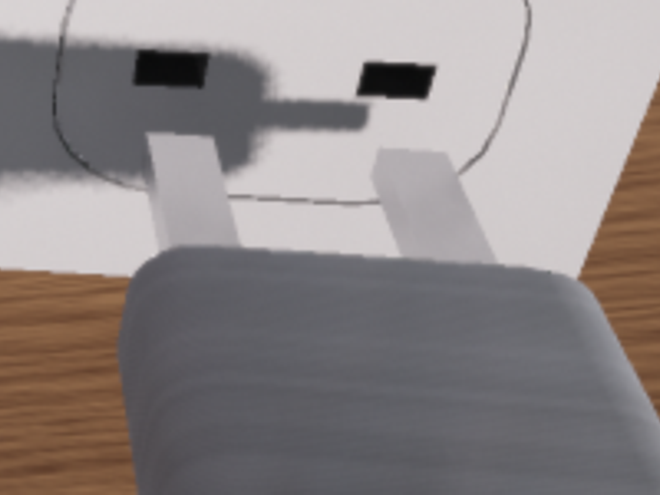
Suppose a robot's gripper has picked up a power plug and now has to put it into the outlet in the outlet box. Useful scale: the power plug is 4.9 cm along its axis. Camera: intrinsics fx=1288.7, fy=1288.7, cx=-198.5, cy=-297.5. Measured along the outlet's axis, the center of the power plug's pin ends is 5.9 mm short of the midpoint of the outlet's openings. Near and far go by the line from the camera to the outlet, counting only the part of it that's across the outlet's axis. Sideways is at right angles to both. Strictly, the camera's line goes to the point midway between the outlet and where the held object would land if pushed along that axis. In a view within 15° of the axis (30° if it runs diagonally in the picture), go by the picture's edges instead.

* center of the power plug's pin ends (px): (290, 153)
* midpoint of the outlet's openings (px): (282, 74)
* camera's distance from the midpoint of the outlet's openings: 14.2 cm
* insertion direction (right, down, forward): [0.08, -0.47, 0.88]
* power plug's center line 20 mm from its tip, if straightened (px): (350, 338)
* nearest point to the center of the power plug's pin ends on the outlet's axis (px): (297, 119)
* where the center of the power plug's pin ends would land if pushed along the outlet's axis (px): (275, 107)
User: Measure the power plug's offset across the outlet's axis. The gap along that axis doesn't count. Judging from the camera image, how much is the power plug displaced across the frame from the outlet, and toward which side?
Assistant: 2 mm toward the left
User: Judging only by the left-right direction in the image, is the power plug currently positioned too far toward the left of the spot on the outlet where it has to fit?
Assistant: Yes
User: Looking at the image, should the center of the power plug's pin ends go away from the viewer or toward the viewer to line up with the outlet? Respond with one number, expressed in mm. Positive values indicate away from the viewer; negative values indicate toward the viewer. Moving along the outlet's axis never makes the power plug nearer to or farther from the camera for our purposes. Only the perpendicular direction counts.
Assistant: -4
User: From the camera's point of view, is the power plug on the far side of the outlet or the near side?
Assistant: The far side
